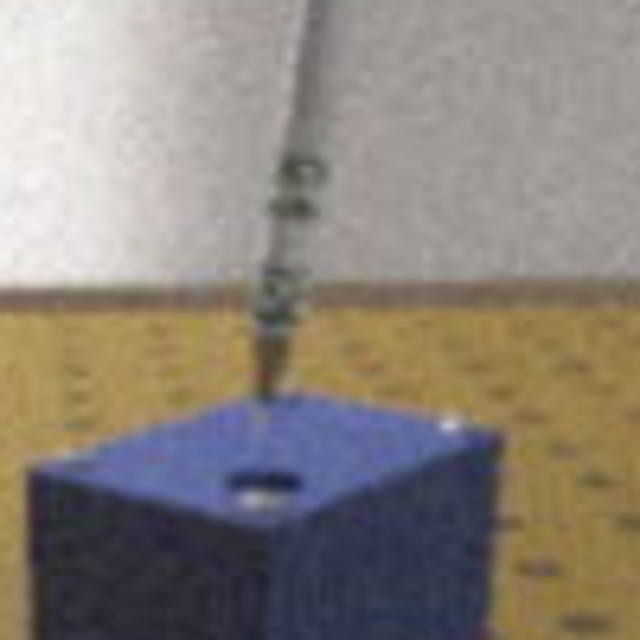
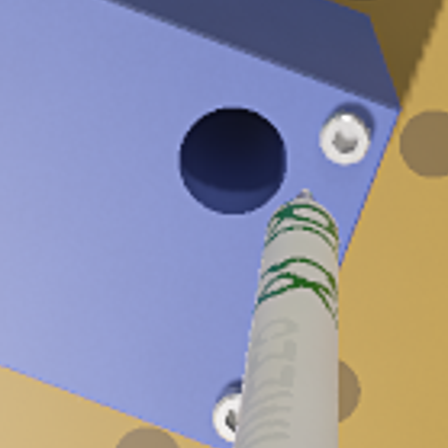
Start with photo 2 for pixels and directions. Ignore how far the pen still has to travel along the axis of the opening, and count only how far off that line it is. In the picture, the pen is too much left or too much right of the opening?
Too much right

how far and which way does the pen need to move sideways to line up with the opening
8.3 mm left

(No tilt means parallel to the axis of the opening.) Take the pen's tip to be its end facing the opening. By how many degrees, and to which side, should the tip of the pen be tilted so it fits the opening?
4° to the left

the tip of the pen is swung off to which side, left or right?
right

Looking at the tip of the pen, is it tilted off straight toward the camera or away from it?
Away

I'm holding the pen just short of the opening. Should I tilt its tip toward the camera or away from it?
Toward the camera.
